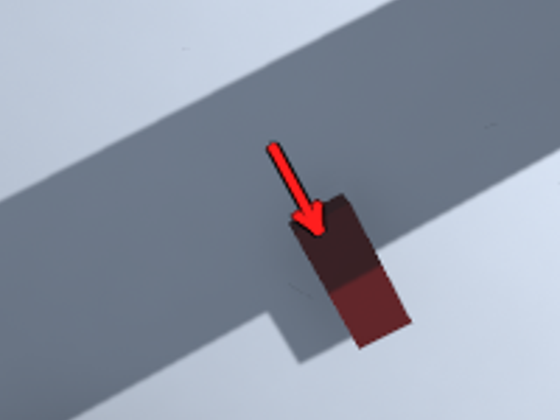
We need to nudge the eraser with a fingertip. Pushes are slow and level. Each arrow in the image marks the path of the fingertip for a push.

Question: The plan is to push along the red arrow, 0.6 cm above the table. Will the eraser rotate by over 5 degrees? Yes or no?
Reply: No
